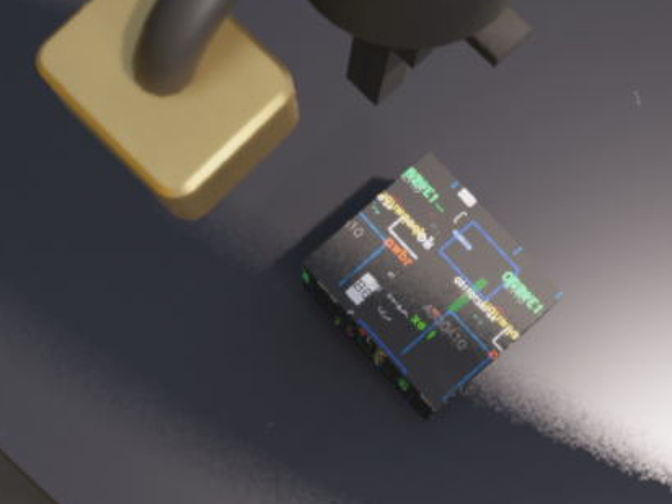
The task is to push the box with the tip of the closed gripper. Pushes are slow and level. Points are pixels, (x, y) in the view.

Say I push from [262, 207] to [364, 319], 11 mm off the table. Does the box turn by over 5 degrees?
Yes
